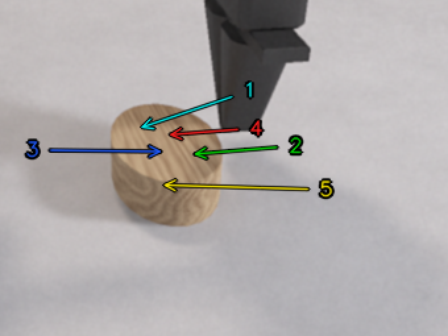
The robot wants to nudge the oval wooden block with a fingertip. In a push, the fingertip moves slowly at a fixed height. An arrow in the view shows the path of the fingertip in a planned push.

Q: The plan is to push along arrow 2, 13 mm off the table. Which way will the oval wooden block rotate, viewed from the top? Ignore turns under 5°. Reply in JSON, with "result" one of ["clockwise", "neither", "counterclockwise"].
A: {"result": "neither"}
